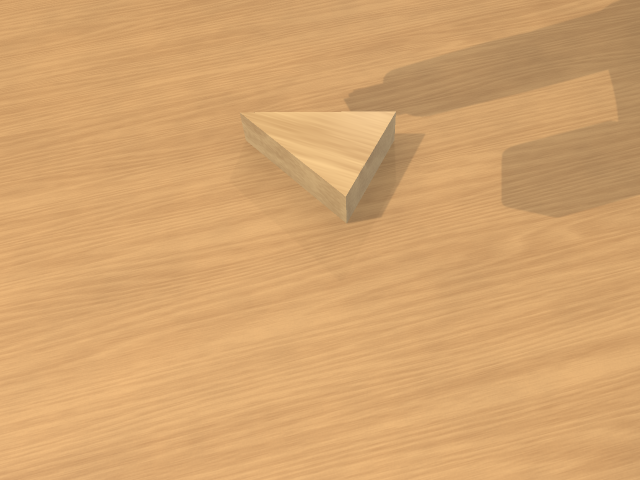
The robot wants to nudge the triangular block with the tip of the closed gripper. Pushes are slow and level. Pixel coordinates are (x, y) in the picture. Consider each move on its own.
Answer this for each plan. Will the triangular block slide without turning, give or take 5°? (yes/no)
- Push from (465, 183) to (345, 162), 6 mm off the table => yes
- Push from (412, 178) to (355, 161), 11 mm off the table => yes
